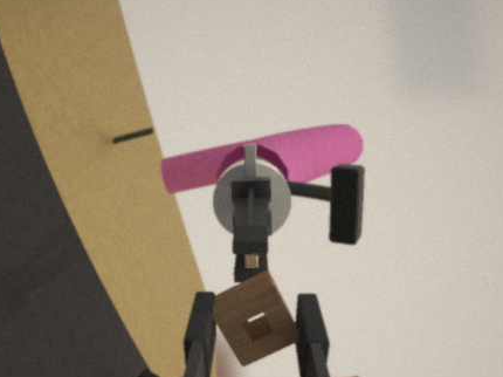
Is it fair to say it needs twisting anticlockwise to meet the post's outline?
No
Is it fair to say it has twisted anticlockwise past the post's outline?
Yes
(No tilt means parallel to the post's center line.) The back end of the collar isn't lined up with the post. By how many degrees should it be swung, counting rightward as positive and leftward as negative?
-4°
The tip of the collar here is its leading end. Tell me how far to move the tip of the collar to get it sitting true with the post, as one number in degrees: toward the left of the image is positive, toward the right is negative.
-4°
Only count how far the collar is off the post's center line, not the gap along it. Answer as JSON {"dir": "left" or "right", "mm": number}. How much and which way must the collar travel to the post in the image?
{"dir": "left", "mm": 1.5}
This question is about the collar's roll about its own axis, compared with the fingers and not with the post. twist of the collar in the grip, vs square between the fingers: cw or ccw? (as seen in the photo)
ccw
